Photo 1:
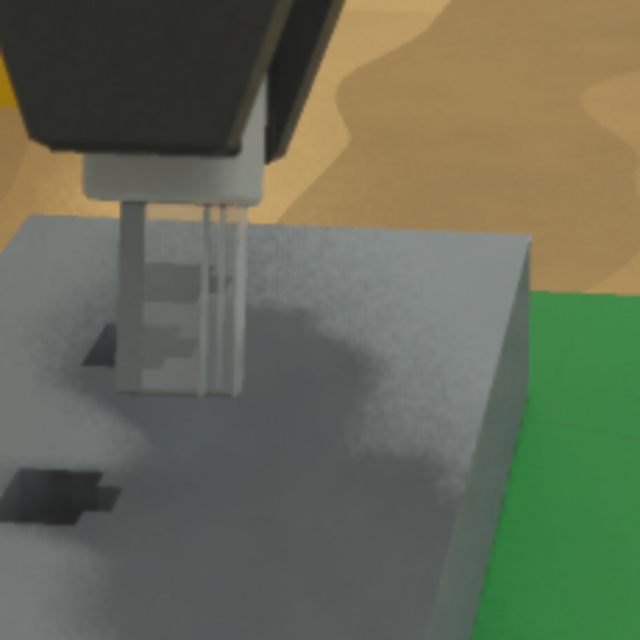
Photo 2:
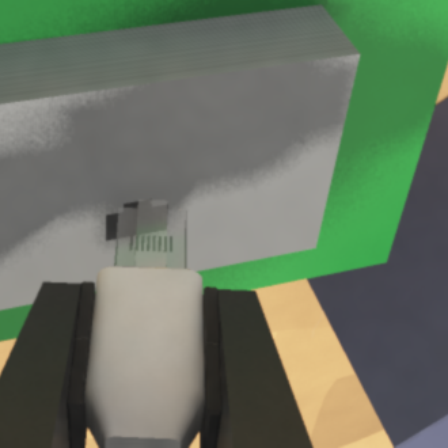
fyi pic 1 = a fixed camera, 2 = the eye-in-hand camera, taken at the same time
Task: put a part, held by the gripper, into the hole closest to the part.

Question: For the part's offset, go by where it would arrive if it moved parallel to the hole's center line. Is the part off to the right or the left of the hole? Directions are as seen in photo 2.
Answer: It's off to the right.

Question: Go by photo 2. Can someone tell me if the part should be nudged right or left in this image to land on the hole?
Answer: It should be nudged left.

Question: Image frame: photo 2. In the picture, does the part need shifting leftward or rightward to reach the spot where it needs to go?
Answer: It needs shifting leftward.

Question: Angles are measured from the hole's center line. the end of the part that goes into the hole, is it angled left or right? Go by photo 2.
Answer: right

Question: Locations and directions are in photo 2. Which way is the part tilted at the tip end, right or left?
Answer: Right

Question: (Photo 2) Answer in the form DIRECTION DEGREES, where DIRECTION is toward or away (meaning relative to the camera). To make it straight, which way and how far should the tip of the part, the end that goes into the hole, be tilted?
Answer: toward 4

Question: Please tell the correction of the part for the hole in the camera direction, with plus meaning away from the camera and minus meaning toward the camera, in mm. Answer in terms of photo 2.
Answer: +10 mm

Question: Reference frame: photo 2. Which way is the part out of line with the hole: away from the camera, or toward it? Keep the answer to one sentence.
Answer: It is out of line toward the camera.
